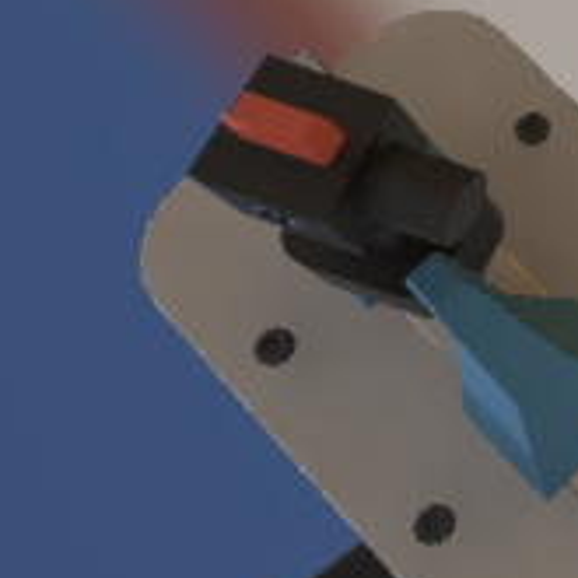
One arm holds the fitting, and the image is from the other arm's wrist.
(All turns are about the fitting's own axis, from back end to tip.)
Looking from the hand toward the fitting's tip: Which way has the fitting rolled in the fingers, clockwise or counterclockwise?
Clockwise
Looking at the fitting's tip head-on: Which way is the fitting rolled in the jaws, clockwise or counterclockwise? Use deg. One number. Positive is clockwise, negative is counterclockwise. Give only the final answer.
-23
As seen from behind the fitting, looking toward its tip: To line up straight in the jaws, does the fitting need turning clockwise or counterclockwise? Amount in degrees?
Counterclockwise, 23°
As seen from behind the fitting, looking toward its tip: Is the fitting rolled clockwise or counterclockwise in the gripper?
Clockwise
